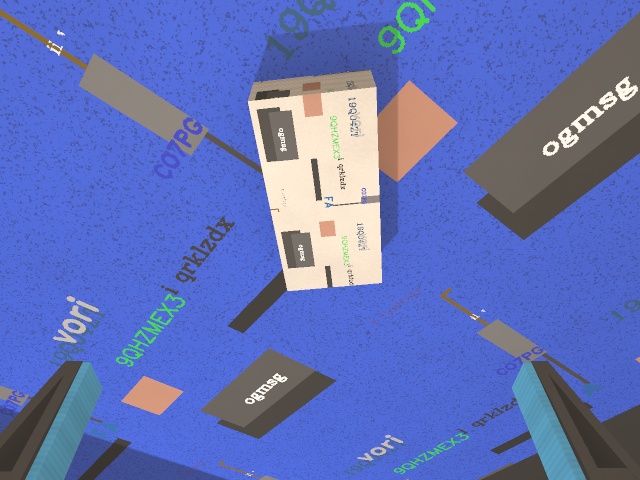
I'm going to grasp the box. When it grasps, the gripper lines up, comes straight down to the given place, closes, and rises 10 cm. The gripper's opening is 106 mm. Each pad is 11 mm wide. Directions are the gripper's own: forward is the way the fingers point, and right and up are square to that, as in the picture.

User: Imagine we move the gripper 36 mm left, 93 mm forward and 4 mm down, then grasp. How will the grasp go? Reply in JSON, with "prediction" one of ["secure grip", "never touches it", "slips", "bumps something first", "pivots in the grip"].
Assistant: {"prediction": "bumps something first"}

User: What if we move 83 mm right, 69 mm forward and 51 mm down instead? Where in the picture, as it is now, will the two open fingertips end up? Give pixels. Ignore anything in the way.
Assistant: (377, 313) and (611, 313)

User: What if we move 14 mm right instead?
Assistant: (154, 374) and (571, 374)

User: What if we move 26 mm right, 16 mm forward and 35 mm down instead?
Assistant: (226, 398) and (546, 397)

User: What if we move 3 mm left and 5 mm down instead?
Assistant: (89, 387) and (498, 386)
